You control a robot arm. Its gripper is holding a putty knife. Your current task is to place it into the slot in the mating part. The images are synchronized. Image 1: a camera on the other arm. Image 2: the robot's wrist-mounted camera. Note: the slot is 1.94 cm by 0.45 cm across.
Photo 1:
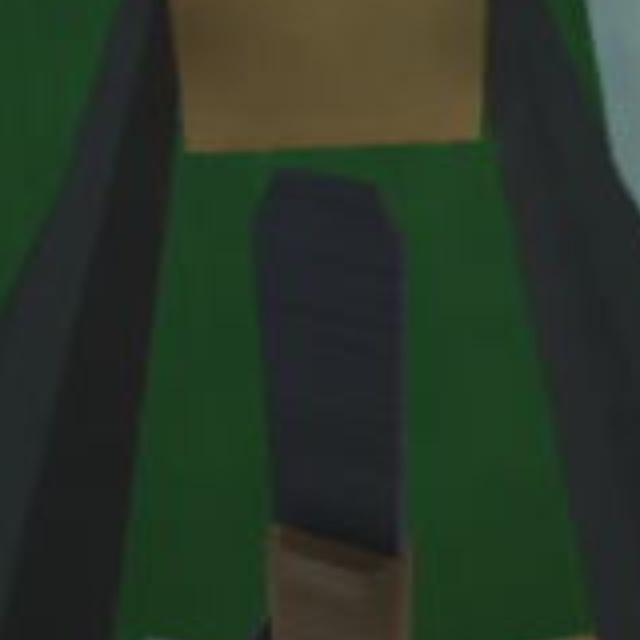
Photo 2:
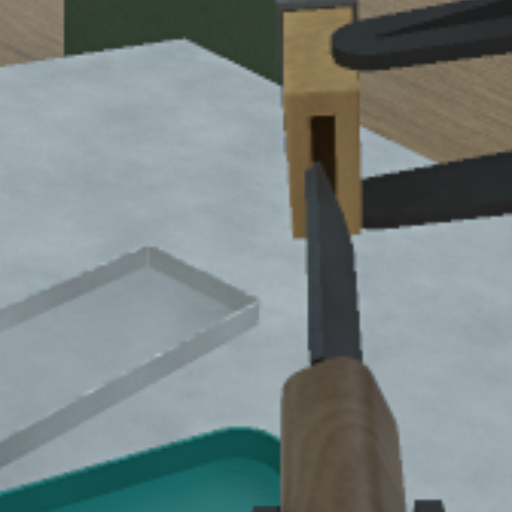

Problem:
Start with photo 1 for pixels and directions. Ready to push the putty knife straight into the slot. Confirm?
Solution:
Not yet. Turn the putty knife 21 degrees clockwise, as seen from its back end. Then guide it straight in.
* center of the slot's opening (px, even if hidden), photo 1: (329, 105)
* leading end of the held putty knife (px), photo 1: (323, 177)
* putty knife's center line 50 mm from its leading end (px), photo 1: (335, 478)
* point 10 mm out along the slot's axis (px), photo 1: (331, 180)
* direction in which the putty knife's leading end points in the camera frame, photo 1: [-0.08, -0.81, -0.58]
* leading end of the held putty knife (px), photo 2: (329, 188)
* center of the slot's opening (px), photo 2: (324, 168)
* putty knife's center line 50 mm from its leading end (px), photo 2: (337, 355)
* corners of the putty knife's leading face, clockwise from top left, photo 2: (314, 163), (319, 160), (343, 212), (338, 215)
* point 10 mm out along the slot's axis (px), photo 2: (325, 195)
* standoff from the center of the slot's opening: 9.0 mm
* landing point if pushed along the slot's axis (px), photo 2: (327, 164)
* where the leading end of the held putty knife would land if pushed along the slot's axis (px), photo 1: (321, 110)
